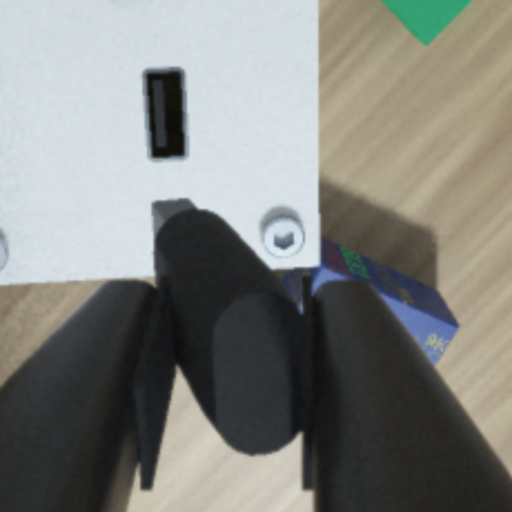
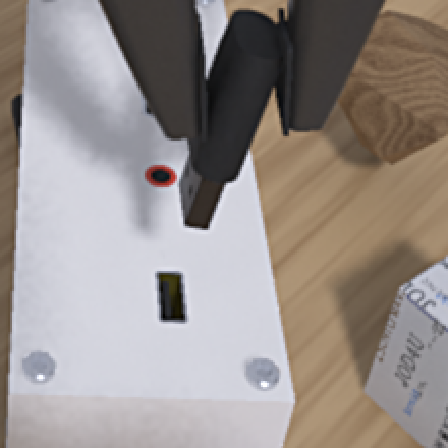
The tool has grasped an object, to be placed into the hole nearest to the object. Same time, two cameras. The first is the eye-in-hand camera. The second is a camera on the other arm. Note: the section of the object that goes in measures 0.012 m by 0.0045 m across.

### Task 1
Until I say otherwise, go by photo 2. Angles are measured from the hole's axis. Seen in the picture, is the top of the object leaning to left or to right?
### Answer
right
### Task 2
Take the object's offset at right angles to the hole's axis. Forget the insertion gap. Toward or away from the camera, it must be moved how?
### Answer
Away from the camera
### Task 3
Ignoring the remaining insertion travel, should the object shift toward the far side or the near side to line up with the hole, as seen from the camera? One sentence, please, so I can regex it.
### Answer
It should shift toward the far side.
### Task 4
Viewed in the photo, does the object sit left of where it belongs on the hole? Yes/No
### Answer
No
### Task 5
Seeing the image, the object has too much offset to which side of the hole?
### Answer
The right
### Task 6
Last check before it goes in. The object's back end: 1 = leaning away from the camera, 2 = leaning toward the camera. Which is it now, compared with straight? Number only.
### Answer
1
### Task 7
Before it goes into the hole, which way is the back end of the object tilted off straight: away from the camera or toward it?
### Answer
The back end is tilted 7° away from the camera.
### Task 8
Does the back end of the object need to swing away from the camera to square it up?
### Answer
No
